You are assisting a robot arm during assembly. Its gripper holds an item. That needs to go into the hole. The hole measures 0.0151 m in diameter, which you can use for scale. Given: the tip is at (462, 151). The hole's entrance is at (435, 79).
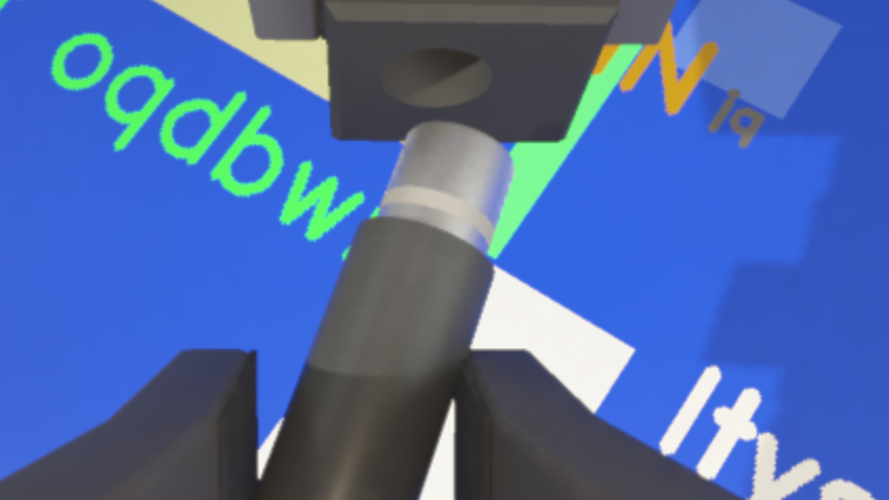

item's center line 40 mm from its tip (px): (358, 439)
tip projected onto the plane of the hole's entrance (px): (459, 79)
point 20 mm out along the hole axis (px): (439, 217)
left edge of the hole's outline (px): (379, 81)
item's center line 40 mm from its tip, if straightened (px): (472, 457)
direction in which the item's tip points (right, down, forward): [0.32, -0.89, 0.31]
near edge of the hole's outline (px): (434, 48)
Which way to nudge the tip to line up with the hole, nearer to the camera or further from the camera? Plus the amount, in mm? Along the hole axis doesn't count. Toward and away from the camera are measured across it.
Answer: nearer, 0.2 mm
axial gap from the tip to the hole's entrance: 10.8 mm
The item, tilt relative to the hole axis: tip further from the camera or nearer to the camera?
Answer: further
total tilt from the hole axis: 19.7°
